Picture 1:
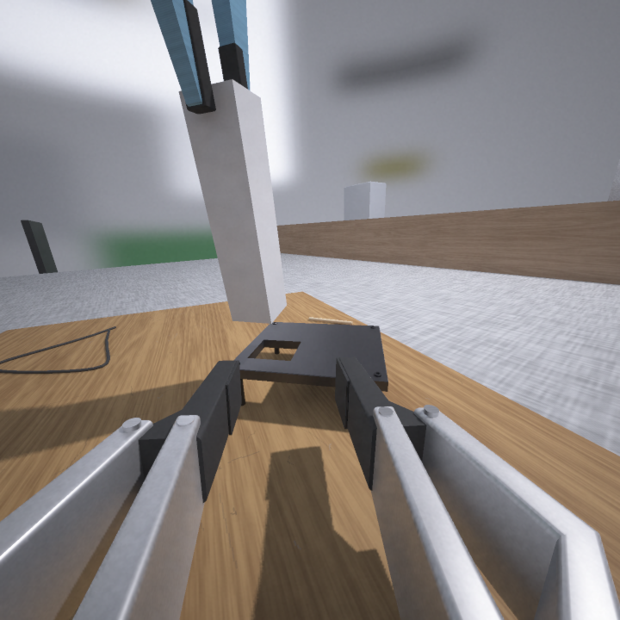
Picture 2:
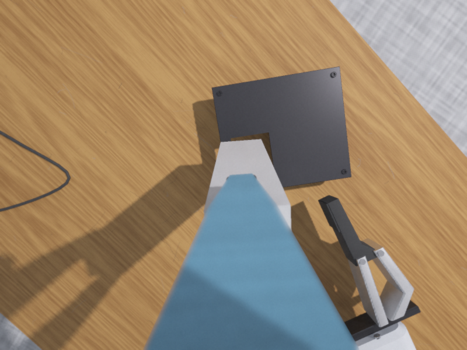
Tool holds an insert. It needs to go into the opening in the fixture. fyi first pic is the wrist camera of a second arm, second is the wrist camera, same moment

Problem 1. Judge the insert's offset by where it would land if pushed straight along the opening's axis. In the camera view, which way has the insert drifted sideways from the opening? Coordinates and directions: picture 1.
To the left
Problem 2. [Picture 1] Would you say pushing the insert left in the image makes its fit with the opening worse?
Yes
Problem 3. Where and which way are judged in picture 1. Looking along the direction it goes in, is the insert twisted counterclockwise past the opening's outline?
No.
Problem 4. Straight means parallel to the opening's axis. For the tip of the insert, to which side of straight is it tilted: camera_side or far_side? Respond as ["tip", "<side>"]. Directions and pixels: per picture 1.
["tip", "far_side"]
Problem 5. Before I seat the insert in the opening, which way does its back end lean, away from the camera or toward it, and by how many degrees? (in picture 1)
Toward the camera, by 8 degrees.
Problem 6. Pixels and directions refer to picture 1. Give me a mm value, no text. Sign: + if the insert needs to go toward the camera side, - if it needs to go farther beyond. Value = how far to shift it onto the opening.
2.6
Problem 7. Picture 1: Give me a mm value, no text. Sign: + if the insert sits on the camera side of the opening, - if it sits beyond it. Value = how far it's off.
-2.6
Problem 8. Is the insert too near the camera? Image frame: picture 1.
No
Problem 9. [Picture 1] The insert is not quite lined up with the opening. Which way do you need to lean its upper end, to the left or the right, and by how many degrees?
To the right, 4°
